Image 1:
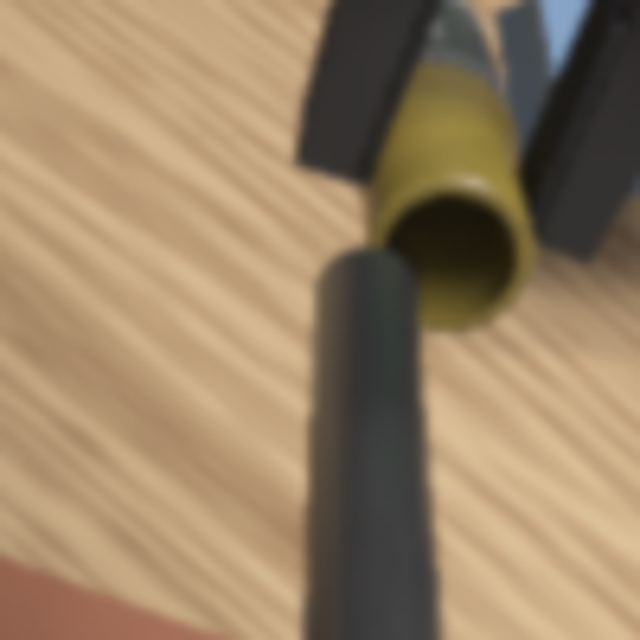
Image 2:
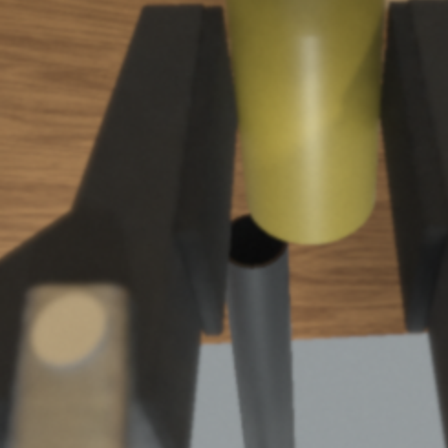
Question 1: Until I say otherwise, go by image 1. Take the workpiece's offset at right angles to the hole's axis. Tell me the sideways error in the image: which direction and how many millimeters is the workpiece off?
Left, 8.7 mm
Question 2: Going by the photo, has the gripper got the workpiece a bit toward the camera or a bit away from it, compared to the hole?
A bit toward the camera, 1.3 mm.
